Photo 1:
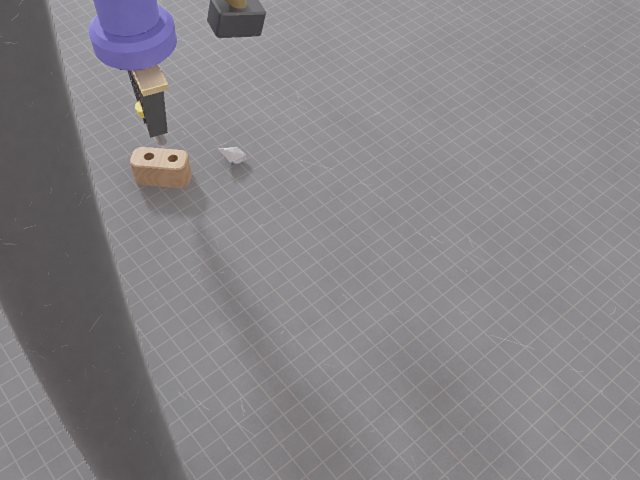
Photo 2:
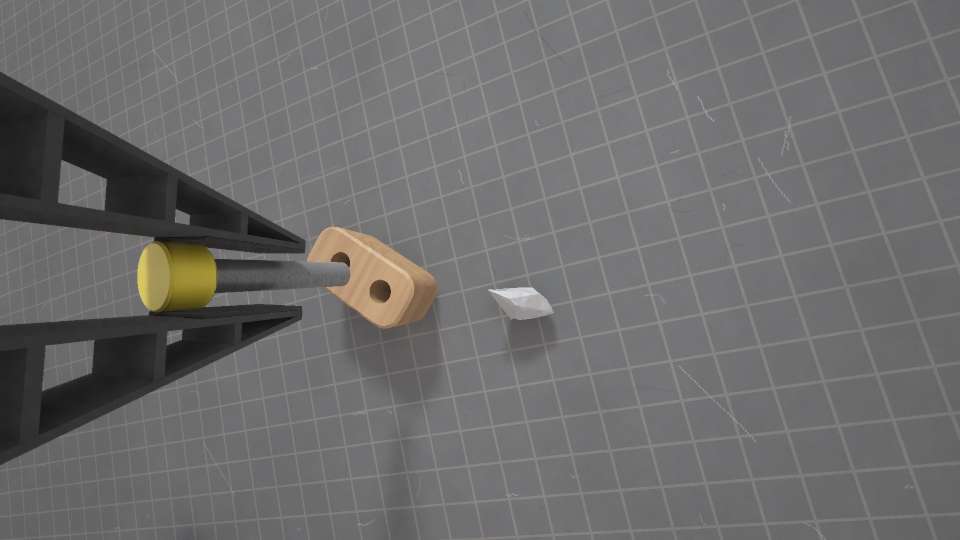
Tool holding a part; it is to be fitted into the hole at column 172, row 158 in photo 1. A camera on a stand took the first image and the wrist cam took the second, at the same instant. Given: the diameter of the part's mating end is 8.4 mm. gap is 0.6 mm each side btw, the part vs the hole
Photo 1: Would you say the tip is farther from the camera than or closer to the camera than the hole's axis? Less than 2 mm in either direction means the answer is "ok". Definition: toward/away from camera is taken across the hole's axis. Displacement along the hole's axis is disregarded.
Farther
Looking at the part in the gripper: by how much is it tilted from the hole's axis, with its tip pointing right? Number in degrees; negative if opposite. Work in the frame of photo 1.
10
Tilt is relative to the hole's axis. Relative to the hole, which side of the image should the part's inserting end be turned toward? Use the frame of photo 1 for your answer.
Left
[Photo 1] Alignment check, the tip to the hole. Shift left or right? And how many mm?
Right, 5.5 mm
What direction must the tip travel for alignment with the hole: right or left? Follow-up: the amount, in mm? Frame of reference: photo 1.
Right, 5.5 mm
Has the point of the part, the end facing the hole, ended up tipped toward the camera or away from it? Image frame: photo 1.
Away from it
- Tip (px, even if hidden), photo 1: (162, 142)
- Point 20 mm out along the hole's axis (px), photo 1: (169, 142)
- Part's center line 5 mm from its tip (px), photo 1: (161, 138)
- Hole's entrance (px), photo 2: (379, 291)
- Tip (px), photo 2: (343, 274)
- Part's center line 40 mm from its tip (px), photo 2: (208, 276)
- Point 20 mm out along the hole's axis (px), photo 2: (347, 292)
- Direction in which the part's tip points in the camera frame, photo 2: [0.41, 0.00, 0.91]
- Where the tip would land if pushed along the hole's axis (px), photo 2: (370, 275)
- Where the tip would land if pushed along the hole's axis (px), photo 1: (165, 155)
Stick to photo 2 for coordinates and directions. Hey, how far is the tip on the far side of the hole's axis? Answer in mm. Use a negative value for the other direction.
4.6
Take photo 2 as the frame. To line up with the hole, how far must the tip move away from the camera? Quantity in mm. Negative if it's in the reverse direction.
-4.6
